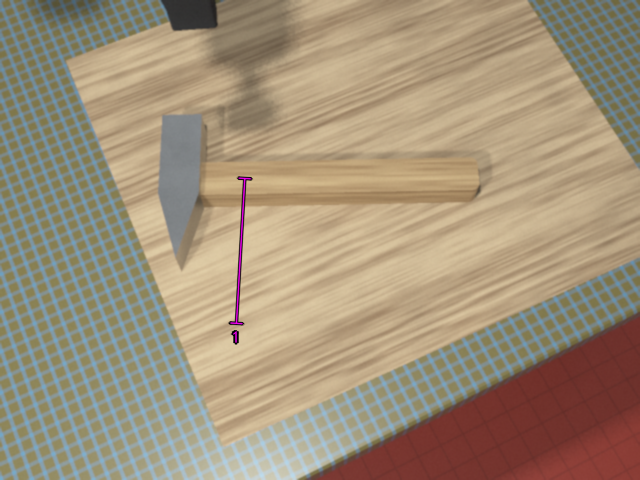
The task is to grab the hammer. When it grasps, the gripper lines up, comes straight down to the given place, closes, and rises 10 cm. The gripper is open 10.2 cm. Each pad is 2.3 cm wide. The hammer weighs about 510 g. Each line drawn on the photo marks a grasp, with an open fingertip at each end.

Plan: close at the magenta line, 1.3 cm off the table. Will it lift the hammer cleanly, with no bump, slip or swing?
No
